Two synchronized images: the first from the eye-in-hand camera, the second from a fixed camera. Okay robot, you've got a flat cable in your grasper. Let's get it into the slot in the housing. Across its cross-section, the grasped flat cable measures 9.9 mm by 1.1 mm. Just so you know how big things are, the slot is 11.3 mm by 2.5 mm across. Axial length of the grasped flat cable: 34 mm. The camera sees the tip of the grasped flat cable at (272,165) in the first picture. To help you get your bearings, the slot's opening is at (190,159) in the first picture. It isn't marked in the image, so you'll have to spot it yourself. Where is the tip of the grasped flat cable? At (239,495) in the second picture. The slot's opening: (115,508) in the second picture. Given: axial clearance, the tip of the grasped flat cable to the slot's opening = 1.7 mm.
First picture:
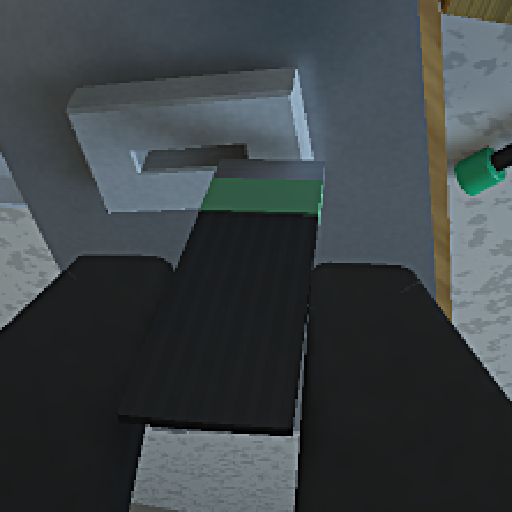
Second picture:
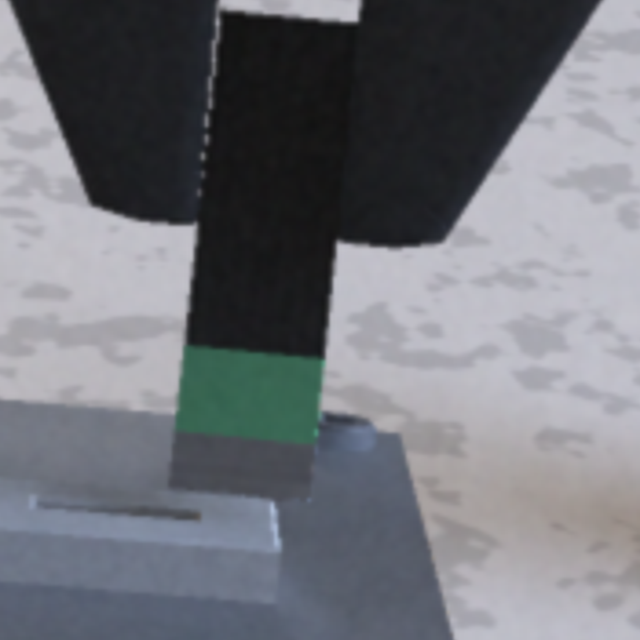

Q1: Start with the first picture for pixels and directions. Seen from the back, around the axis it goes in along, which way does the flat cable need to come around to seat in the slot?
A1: Counterclockwise
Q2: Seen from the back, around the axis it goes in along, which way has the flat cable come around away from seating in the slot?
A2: Clockwise
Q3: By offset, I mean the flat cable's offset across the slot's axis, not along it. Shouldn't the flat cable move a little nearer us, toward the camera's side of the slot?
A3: No
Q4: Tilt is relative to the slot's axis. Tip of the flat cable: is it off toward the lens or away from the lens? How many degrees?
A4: Away from the lens, 14.5°
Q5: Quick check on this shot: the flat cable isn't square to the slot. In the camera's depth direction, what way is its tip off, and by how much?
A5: Away from the camera, 14.5°
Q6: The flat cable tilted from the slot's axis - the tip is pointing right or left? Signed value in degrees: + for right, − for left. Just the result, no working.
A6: 4.3
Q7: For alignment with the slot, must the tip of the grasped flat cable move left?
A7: Yes
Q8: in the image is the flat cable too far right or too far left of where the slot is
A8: too far right
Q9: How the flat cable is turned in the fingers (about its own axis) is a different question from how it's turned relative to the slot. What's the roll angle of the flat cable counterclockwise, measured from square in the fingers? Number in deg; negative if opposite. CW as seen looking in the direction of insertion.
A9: -0.1
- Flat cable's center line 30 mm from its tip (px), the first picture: (215,379)
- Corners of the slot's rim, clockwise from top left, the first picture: (133,153), (243,145), (248,165), (140,172)
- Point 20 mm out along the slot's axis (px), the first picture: (146,321)
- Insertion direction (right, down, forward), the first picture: [0.02, -0.59, 0.81]
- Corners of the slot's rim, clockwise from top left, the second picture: (35,497), (195,511), (196,519), (34,506)
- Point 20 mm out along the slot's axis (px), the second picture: (141,228)
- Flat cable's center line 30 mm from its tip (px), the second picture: (284,72)
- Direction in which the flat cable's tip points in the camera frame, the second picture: [-0.10, 0.99, -0.14]
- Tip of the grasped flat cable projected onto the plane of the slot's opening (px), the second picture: (236,519)
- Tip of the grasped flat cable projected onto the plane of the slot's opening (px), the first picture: (274,153)
